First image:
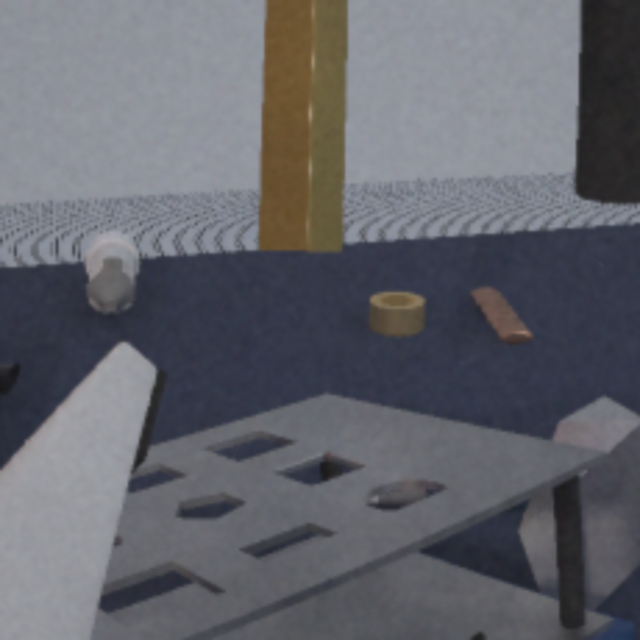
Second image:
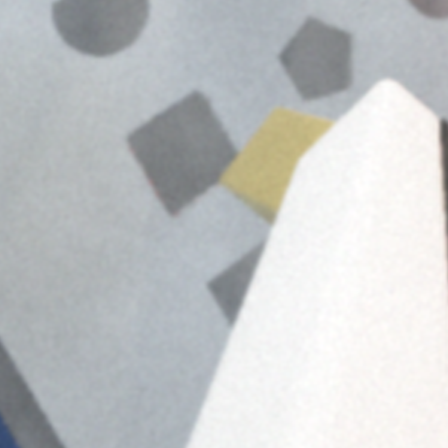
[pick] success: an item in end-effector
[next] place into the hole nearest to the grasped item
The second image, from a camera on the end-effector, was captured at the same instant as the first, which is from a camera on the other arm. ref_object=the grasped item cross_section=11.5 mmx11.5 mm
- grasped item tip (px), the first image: (300,251)
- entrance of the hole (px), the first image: (319,468)
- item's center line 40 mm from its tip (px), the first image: (306,36)
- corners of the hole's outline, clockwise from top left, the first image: (271,471), (326,452), (368,464), (312,485)
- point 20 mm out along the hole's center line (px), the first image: (306,365)
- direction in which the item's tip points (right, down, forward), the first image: [-0.02, 1.00, -0.01]
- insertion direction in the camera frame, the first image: [0.12, 0.99, 0.11]
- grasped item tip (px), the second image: (282,171)
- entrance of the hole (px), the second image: (187,151)
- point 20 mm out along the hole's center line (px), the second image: (236,147)
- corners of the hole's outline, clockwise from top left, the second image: (126,139), (201,88), (247,164), (173,217)
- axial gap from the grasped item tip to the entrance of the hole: 40.7 mm
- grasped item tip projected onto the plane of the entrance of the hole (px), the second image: (175,177)
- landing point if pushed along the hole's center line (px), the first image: (327,461)
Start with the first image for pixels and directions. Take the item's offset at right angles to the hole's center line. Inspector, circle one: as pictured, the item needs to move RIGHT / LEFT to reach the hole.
Left
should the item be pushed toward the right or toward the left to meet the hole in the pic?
toward the left
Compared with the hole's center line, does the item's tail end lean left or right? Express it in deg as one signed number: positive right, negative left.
8
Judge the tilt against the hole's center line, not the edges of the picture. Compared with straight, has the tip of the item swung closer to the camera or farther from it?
closer
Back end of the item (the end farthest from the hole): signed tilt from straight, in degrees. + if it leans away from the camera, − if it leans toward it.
7°
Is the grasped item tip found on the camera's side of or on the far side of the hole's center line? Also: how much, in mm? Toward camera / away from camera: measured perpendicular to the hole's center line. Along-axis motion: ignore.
far side, 3.6 mm
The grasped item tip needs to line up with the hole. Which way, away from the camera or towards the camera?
towards
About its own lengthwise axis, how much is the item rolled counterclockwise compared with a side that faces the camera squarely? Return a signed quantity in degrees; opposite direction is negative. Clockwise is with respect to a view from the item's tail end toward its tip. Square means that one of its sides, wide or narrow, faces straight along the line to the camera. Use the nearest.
-35
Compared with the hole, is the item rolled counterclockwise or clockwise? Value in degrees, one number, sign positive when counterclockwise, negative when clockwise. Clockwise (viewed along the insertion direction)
20
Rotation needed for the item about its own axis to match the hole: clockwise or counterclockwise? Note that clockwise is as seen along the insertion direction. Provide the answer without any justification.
clockwise
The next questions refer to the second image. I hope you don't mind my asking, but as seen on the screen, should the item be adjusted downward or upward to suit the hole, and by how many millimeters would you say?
Upward, 3.4 mm
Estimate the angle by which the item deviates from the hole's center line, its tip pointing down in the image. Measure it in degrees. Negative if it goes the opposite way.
-6
